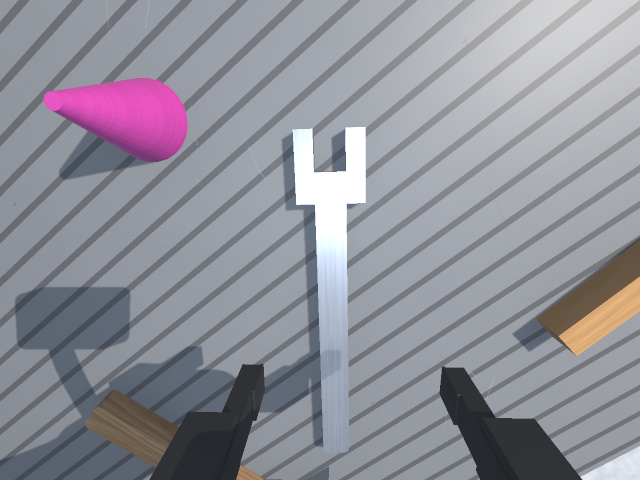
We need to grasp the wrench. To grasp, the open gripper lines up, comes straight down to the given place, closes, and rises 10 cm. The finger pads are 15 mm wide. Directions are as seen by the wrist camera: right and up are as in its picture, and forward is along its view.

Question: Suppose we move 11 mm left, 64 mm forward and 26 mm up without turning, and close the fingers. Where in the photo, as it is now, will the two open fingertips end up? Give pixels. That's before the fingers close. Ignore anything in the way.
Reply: (264, 301) and (390, 302)

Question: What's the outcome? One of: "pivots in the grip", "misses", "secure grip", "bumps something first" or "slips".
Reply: misses
